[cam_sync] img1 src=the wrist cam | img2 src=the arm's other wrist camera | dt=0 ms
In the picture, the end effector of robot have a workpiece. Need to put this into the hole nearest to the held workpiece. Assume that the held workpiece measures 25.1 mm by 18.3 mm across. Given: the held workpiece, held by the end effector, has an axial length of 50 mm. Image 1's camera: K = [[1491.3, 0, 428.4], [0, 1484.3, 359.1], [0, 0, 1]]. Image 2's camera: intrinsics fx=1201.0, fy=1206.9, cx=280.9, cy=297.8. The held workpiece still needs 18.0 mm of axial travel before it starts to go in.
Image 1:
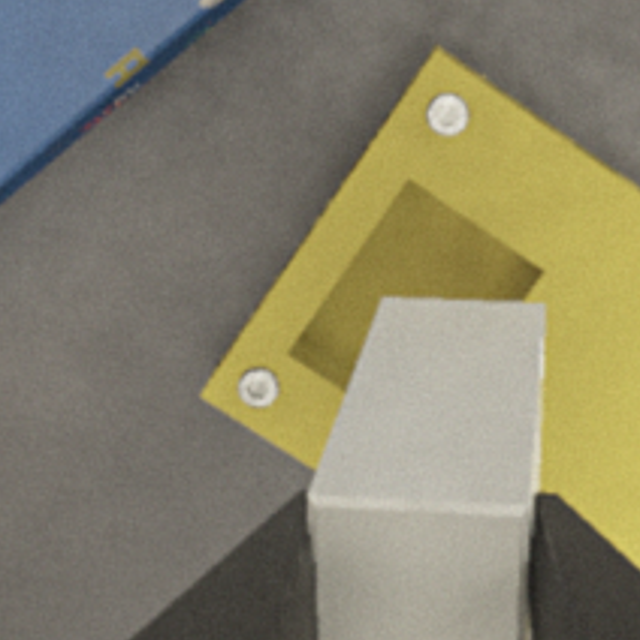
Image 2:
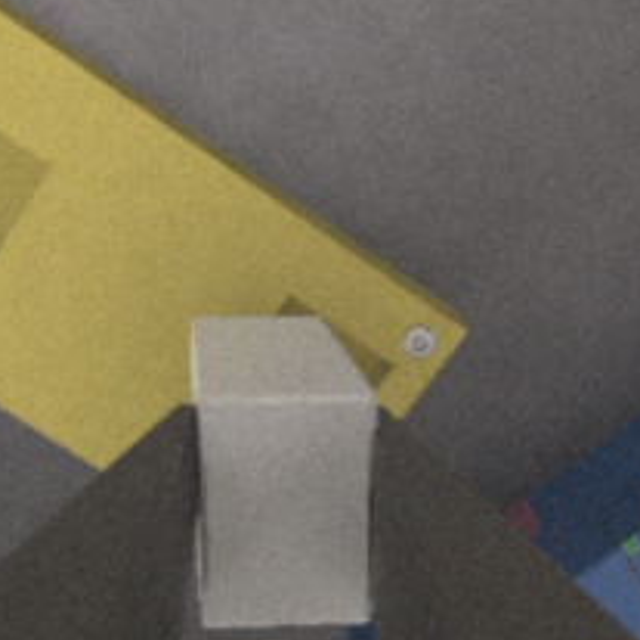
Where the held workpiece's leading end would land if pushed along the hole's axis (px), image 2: (257, 361)
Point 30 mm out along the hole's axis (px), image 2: (295, 472)
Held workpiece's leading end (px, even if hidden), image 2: (255, 401)
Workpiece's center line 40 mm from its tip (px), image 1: (428, 575)
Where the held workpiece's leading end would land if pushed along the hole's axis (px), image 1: (460, 358)
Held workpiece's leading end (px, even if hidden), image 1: (462, 400)
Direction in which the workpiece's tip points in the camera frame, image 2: [-0.09, -0.15, 0.98]
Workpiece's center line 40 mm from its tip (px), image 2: (280, 484)
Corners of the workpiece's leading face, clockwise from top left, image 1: (389, 301), (539, 306), (532, 494), (390, 487)
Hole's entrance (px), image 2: (293, 397)
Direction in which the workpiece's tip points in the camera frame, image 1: [0.10, -0.38, 0.92]
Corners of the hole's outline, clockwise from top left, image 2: (289, 294), (395, 365), (297, 495), (193, 428)

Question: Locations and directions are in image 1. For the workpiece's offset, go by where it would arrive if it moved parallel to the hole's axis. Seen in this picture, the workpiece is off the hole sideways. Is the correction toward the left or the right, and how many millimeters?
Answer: Toward the left, 6 mm

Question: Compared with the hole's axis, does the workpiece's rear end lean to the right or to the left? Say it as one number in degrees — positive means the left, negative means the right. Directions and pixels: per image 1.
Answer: 5.5

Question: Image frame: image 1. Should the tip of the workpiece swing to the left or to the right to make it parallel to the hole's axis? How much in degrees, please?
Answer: Left, 5.5°

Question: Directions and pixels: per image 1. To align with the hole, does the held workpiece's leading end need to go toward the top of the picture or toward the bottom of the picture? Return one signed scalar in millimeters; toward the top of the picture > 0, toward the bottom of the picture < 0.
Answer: 6

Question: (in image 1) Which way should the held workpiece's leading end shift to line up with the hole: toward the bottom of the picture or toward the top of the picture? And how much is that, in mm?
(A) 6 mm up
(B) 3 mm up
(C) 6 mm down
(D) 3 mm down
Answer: A
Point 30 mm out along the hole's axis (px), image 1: (411, 379)

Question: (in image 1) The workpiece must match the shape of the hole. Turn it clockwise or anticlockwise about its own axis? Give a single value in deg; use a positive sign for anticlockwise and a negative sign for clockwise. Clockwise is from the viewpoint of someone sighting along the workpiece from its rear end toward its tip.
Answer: -34.1

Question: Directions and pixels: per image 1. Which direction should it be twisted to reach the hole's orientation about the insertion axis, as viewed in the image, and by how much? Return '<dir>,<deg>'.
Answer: clockwise,34.1

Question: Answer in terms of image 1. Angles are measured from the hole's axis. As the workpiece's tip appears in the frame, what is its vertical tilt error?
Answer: Tip tilted up

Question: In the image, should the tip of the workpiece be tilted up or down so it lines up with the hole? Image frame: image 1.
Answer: down
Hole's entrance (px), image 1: (414, 313)
